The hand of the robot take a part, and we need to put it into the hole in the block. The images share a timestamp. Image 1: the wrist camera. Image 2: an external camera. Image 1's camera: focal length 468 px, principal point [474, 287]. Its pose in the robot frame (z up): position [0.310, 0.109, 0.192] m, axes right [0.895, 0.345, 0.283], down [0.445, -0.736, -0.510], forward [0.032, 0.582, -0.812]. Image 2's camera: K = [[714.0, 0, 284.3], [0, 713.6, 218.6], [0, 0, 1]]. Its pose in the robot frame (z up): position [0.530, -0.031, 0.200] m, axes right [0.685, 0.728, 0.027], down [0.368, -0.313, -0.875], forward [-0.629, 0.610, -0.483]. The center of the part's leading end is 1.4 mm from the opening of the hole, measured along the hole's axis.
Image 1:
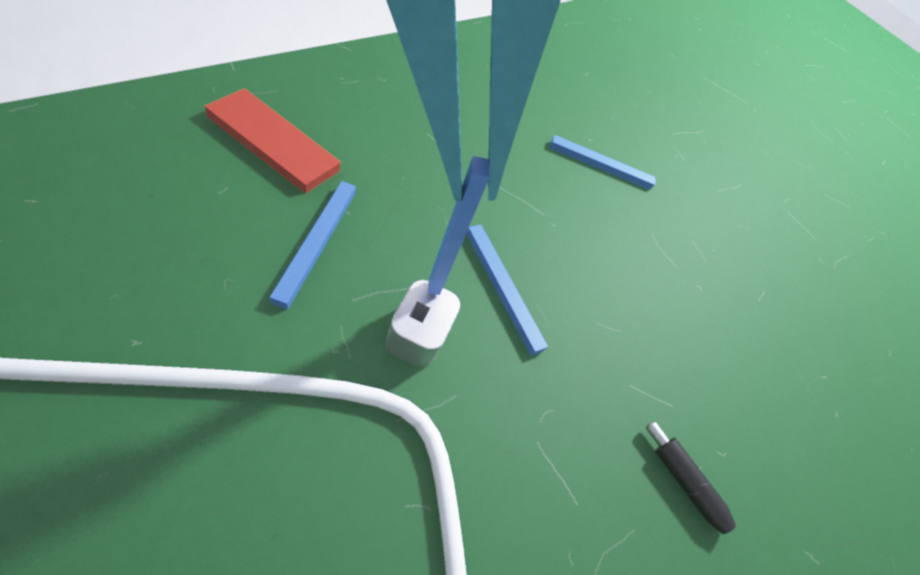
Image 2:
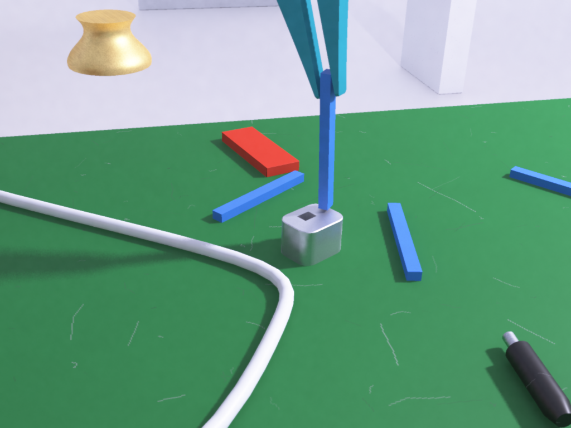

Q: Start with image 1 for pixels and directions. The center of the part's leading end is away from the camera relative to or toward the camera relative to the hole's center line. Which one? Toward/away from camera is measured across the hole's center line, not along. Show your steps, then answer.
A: Image 1: lower end at [434, 286], hole at [419, 312]
Image 2: lower end at [325, 206], hole at [306, 216]
Let g be the gap along the axis, d the offset away from image 1's camera, and s the offset to the right in image 1
s ≈ 1.7 mm
In image 1 it looks 12.4 mm out along the axis: 0.5 g + 0.86 d - 0.01 s = 12.4
In image 2 it looks 5.8 mm out along the axis: 0.88 g + 0.37 d - 0.3 s = 5.8
Solving: g = 1.5 mm, d = 13.6 mm
Final answer: Away
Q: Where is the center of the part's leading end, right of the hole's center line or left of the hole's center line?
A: Right
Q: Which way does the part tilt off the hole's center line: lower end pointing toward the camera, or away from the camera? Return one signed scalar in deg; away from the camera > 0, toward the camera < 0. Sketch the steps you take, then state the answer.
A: If it were straight, the part would be seen about 34° from end-on
It's seen about 31° from end-on
Its upper end leans 34 - 31 = 3° toward the camera, so its lower end points away from the camera
Final answer: 3
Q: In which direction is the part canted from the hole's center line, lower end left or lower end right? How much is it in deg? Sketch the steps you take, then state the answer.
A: Lower end at [434, 286]
50 mm back along its center line: [461, 216]
If it were straight, that would be at [465, 213]
The difference has a component of 2.0 px left
At about 2.9 px/mm, that's 2.0 / 2.9 = 0.7 mm
Its upper end leans asin(0.7 / 50) = 1° that way, so its lower end points right
Final answer: Right, 1°
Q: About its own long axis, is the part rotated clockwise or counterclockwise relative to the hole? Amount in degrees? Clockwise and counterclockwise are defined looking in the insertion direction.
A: Counterclockwise, 21°
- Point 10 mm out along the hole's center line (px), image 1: [424, 300]
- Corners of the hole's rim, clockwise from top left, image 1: [417, 301], [430, 307], [422, 323], [408, 316]
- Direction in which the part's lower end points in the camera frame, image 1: [-0.26, 0.48, 0.84]
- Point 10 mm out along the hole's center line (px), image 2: [307, 199]
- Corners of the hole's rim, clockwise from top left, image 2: [296, 216], [308, 211], [316, 215], [305, 220]
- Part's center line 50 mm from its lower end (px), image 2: [327, 119]
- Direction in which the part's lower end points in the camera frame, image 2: [0.01, 0.86, 0.50]
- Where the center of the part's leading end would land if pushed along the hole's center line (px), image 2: [325, 208]
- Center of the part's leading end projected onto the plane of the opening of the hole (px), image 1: [433, 288]
